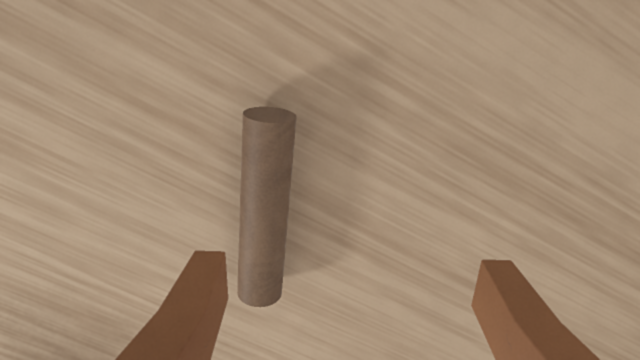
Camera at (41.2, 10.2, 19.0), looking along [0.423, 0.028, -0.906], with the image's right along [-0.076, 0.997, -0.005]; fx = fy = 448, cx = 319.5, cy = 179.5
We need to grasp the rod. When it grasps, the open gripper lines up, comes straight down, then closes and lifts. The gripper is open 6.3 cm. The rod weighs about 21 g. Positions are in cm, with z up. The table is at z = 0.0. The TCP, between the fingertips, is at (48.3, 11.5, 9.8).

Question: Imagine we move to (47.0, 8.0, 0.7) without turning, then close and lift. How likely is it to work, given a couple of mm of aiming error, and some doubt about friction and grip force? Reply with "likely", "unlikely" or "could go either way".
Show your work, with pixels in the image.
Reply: Open fingertips: (184, 113) and (333, 118)
Their height above the table: 0.7 cm
Way in: clear.
The fingers overlap it by 1.5 cm from their tips.
Width at the pads: 2.1 cm
Once gripped, the pads press on it head-on.
Weight: about 21 g
Center of mass: (264, 211), 4.3 cm horizontally from the middle of where it's gripped
The pads can hold that.
Answer: likely
